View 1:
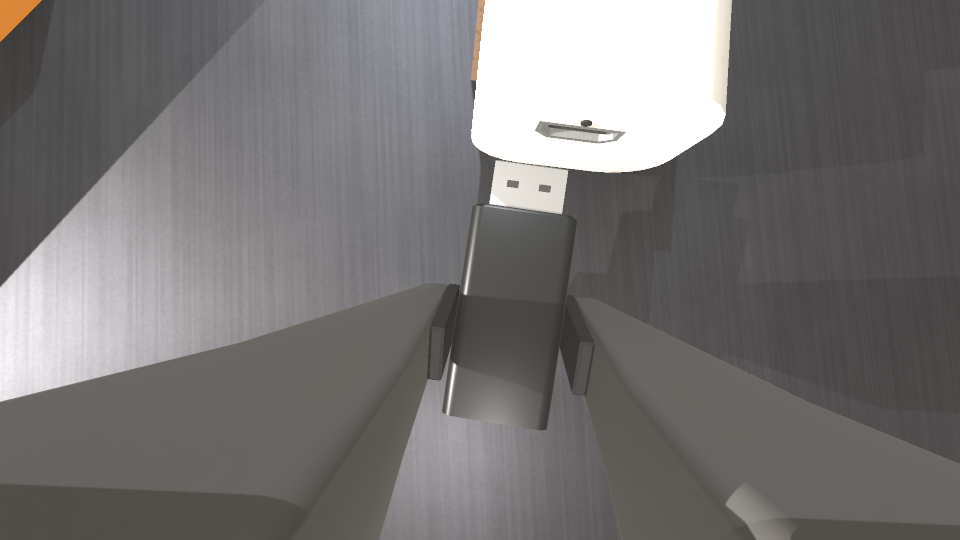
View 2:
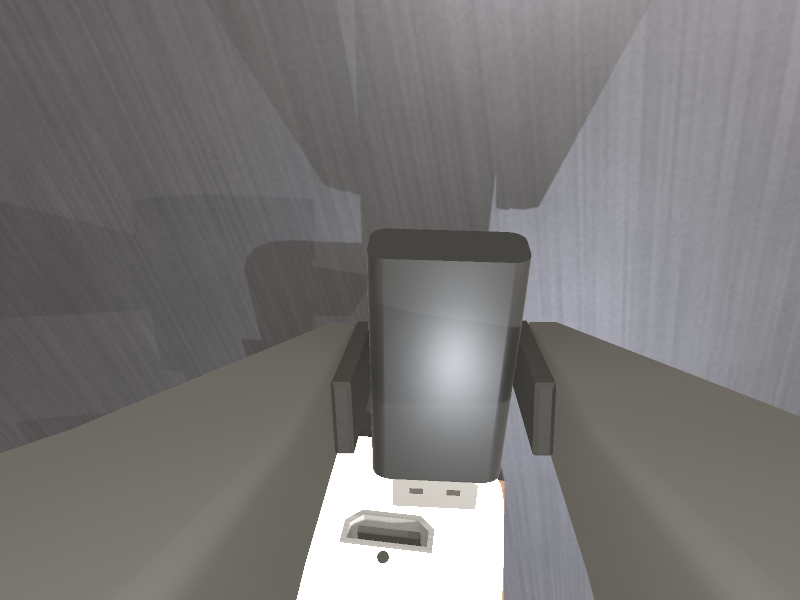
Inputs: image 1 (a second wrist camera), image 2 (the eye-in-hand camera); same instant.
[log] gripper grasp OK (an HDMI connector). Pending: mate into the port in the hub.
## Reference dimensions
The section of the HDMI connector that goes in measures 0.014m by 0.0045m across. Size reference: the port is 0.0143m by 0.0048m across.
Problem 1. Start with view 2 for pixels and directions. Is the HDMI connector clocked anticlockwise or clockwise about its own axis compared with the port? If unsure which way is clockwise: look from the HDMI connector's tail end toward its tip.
Anticlockwise

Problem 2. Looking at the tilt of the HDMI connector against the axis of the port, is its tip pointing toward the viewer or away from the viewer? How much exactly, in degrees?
Toward, 3°

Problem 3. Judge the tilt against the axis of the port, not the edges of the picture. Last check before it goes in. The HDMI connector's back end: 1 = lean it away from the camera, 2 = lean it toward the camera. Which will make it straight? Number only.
2

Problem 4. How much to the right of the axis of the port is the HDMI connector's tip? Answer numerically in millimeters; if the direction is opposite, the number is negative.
+8

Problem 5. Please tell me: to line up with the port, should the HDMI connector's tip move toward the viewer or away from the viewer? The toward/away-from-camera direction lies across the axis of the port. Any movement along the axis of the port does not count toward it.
Toward

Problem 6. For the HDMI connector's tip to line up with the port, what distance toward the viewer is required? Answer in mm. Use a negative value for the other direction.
+1

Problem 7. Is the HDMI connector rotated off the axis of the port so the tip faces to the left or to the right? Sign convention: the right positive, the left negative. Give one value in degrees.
-3

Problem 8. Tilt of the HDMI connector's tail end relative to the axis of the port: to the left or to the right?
Right
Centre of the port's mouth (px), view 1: (577, 133)
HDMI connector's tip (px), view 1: (531, 167)
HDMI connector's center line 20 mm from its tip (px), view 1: (516, 267)
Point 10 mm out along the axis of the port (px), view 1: (573, 184)
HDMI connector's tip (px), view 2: (433, 497)
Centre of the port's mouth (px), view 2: (388, 529)
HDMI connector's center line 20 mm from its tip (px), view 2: (438, 413)
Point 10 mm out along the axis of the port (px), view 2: (384, 496)
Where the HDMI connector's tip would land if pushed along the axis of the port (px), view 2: (434, 519)
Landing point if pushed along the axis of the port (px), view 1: (534, 134)

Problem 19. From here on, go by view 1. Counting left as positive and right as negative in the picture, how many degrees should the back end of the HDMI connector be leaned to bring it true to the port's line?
-3°

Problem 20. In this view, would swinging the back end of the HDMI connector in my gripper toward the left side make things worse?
Yes
